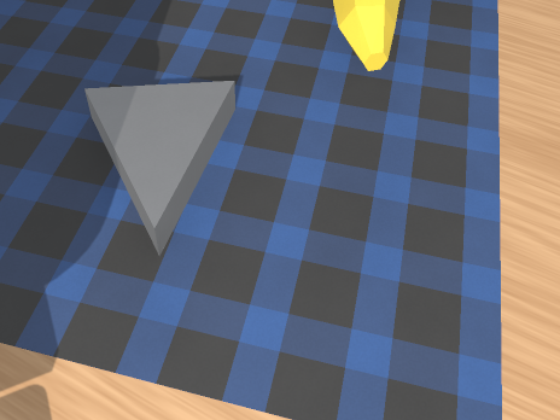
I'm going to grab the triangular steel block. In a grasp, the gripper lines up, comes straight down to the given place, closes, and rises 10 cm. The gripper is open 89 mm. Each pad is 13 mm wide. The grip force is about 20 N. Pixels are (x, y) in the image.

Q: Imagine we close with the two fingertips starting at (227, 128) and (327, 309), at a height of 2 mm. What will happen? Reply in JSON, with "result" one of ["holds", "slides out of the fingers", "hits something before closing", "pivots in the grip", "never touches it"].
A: {"result": "hits something before closing"}
